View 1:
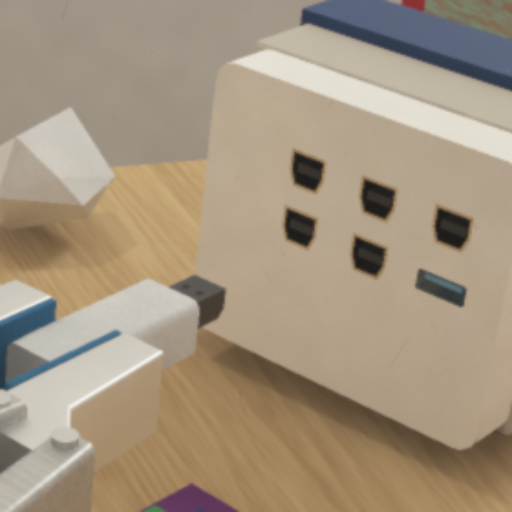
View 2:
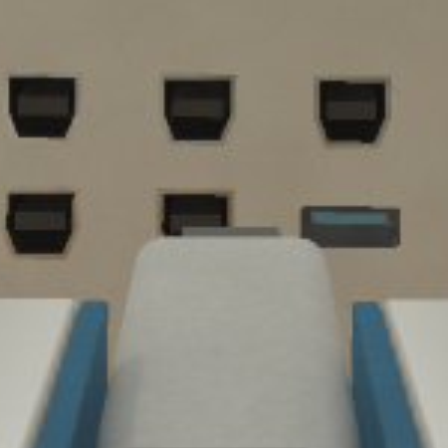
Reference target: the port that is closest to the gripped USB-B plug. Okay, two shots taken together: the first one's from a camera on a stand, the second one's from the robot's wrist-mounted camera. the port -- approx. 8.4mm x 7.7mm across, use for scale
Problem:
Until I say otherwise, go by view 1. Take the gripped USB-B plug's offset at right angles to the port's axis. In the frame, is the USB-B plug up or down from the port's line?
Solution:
It's down from the line in the frame.
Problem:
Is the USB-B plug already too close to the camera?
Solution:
Yes
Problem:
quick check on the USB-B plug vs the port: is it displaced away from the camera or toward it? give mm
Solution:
toward the camera, 3 mm
